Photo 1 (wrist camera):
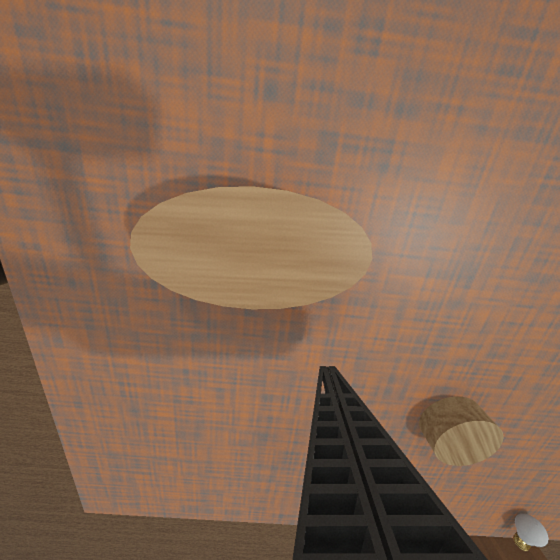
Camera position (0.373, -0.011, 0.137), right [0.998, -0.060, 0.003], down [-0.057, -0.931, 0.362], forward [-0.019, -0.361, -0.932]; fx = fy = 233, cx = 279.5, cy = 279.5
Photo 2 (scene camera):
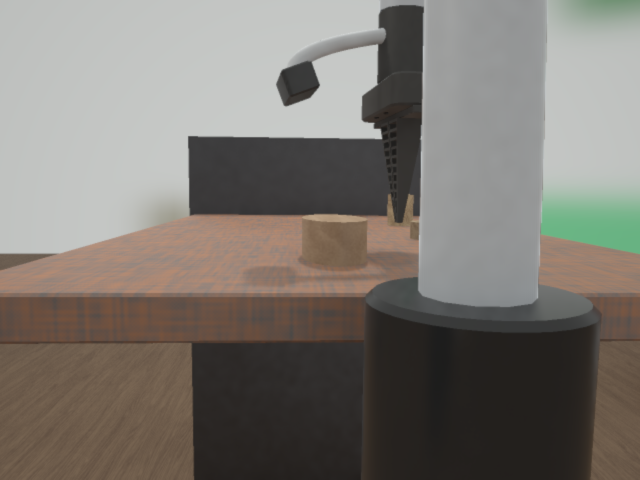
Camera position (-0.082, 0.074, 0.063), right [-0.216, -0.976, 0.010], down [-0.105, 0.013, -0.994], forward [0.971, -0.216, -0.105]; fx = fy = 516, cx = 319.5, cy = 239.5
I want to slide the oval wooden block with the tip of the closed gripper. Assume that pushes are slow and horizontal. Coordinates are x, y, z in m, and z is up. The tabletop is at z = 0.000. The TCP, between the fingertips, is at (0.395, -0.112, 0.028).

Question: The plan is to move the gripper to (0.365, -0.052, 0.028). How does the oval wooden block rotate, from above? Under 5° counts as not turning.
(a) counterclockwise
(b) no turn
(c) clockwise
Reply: b

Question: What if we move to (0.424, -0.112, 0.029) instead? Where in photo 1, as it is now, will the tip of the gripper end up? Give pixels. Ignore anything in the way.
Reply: (377, 368)
